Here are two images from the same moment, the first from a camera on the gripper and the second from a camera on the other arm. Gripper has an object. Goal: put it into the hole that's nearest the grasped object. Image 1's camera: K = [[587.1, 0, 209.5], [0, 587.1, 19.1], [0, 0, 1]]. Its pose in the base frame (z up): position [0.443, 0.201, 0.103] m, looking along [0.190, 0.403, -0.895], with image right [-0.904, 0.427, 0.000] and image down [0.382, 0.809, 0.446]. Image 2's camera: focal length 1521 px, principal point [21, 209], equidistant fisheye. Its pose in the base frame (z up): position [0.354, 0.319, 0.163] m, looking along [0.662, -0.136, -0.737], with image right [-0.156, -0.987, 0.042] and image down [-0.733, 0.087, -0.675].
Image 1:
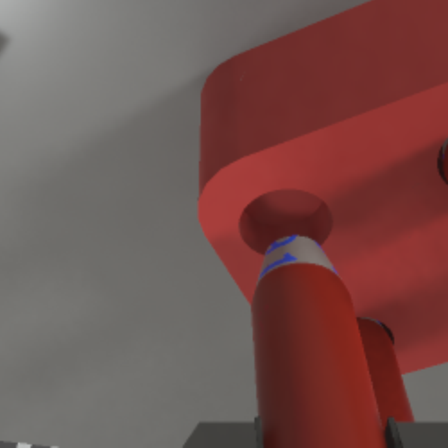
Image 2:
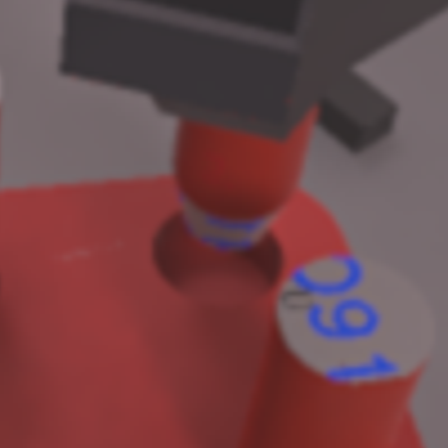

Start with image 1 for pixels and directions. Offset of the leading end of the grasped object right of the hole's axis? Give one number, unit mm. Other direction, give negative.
+0.5
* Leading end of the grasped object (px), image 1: [294, 257]
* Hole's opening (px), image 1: [285, 224]
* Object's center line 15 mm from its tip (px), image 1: [307, 349]
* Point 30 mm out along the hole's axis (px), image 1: [314, 415]
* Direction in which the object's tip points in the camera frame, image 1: [0.01, -0.45, 0.89]
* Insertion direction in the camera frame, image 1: [0.00, -0.45, 0.89]
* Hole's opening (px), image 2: [218, 253]
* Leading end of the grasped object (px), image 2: [225, 218]
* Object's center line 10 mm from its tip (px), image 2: [238, 156]
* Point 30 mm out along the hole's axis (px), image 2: [257, 60]
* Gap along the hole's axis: 6.6 mm
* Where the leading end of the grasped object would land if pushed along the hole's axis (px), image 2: [217, 257]
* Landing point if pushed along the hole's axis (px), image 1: [288, 224]
